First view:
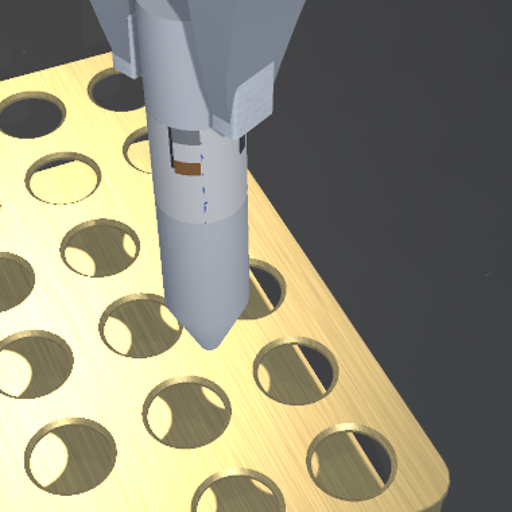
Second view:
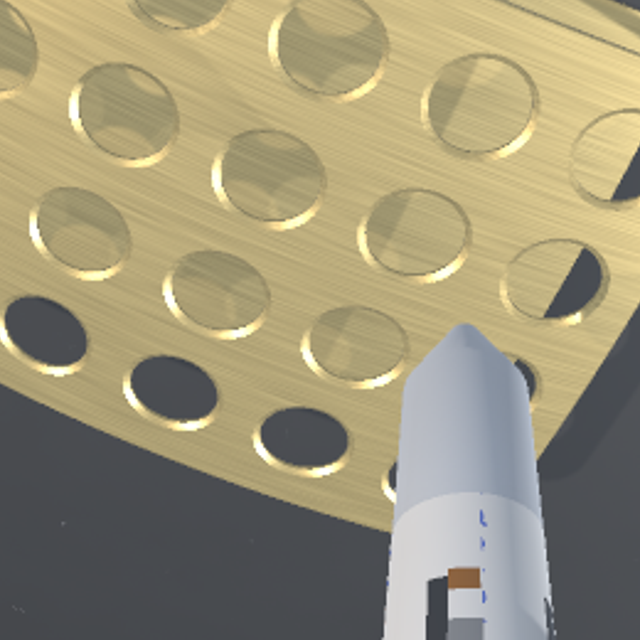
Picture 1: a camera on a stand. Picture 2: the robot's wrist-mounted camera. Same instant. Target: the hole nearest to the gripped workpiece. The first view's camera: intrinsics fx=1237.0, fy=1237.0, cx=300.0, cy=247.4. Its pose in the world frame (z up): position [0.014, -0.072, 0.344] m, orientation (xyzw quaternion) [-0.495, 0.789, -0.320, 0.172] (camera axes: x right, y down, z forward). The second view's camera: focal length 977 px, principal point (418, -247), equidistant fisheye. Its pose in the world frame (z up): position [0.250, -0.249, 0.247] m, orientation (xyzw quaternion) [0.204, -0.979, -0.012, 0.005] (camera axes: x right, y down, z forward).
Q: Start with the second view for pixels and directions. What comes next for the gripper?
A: Tilt the gripped workpiece's rear end 2° right, pivoting on its tip. Move the gripped workpiece 9 mm left. Then push it straight in.
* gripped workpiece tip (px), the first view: (210, 342)
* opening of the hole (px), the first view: (186, 411)
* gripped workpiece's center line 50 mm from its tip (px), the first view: (201, 204)
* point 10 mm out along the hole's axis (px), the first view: (185, 390)
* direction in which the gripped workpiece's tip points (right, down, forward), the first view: [-0.01, 0.69, 0.72]
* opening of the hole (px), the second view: (415, 237)
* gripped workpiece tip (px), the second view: (464, 334)
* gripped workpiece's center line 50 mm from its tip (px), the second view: (467, 520)
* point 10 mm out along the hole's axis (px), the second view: (415, 260)
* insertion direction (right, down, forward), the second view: [0.00, -0.02, 1.00]
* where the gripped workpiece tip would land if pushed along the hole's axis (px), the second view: (456, 235)
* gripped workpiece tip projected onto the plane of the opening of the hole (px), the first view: (211, 428)
